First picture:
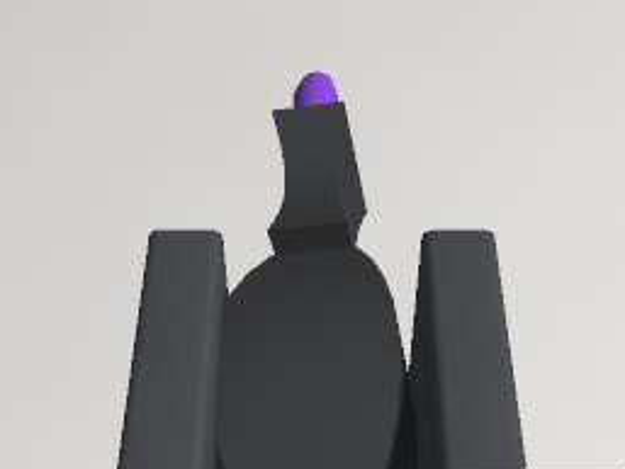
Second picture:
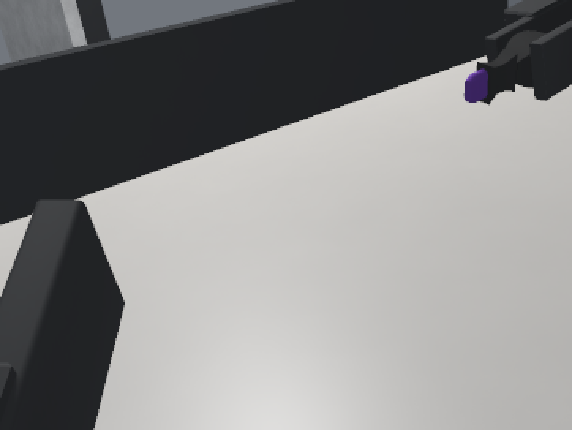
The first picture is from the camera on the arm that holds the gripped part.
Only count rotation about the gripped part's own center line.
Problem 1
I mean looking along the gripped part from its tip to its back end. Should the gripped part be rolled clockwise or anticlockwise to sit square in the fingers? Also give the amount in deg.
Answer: 10° anticlockwise
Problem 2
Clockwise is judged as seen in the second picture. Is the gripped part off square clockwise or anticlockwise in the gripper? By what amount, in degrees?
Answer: 10° clockwise
